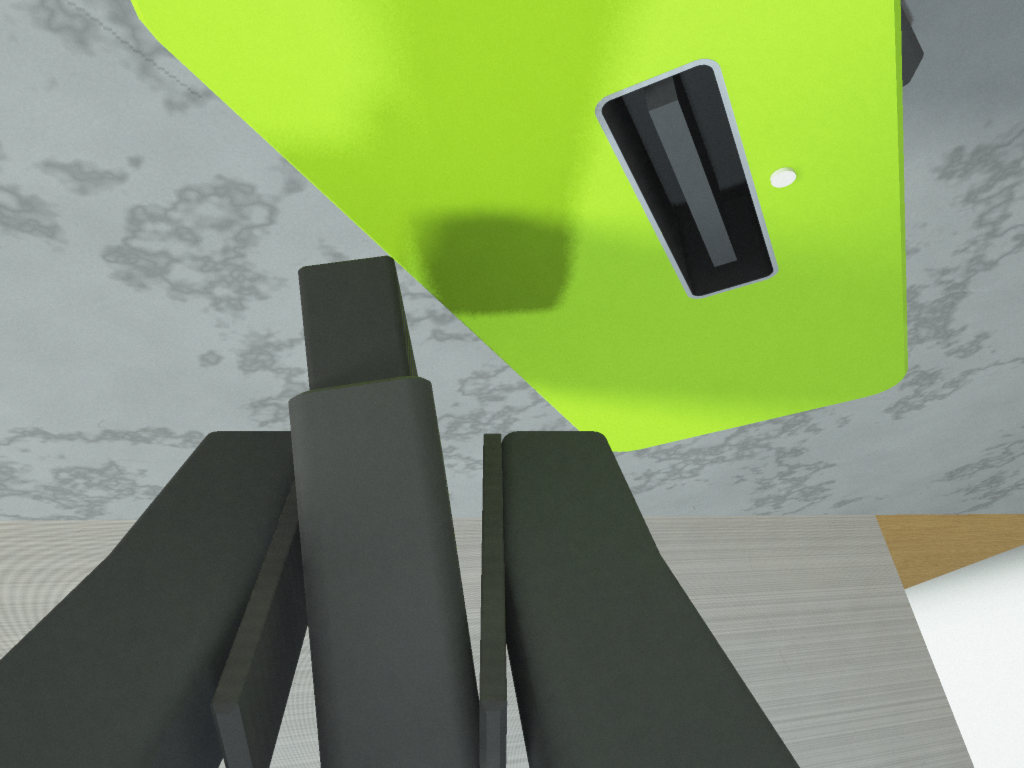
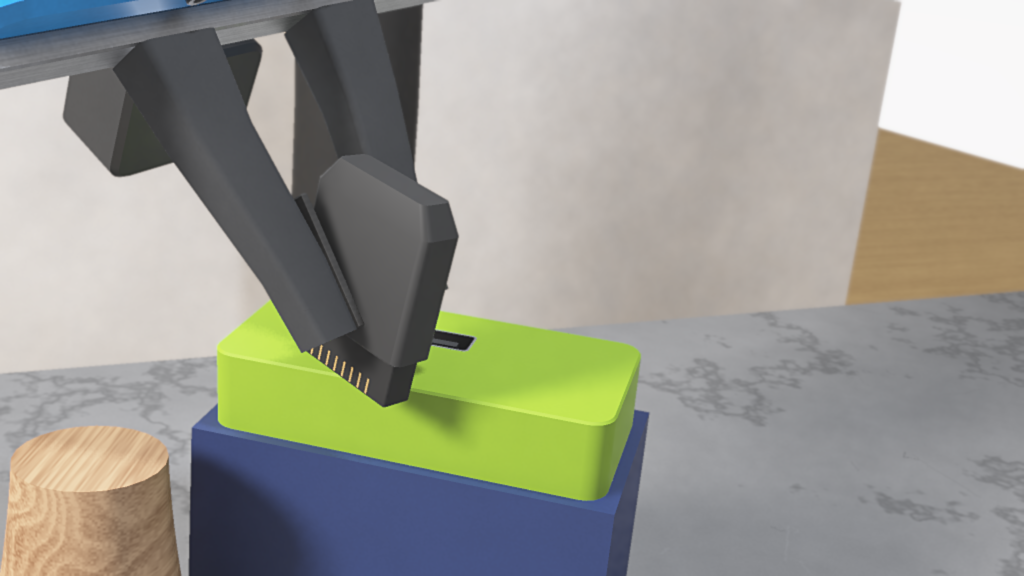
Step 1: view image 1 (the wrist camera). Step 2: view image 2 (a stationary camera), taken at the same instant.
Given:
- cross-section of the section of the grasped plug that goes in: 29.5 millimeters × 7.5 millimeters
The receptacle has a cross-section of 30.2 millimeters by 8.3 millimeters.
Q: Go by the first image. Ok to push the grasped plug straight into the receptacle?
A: Not yet. Tilt the grasped plug's rear end 5° to the left and 9° toward the viewer, pivoting on its tip. Twist it 27° anticlockwise, as seen from its rear end. Move the grasped plug 31.1 mm to the right and 8.7 mm toward the viewer. Then push it straight in.
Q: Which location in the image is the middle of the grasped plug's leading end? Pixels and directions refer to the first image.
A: (368, 330)
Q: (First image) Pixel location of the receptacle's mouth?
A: (700, 203)
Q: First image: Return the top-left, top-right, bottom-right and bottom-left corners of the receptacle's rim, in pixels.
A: (597, 104), (710, 59), (774, 274), (693, 297)
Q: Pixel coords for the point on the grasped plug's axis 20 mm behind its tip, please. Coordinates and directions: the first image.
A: (394, 540)
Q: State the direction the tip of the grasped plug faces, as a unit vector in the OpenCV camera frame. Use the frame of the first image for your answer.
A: [-0.17, -0.94, 0.30]
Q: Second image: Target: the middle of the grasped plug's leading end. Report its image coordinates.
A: (350, 371)
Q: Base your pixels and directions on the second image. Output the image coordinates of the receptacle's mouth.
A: (410, 333)
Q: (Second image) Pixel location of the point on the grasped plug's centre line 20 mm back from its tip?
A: (369, 289)
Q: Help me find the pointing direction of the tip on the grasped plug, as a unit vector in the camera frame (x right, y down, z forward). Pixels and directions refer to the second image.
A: [-0.25, 0.89, 0.39]
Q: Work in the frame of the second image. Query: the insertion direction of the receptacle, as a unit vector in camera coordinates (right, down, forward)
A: [-0.08, 0.92, 0.38]
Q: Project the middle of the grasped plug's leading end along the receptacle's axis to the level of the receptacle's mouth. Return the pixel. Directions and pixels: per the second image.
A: (349, 388)
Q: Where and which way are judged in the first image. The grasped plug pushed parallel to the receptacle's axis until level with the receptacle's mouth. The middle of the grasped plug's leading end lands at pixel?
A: (368, 295)
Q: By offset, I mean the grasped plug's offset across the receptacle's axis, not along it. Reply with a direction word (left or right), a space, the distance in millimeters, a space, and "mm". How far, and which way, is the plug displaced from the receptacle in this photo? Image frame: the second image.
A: left 13.3 mm
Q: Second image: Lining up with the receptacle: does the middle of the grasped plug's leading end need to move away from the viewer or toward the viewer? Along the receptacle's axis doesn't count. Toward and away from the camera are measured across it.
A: Away
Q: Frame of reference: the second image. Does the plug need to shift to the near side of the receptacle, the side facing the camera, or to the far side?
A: far
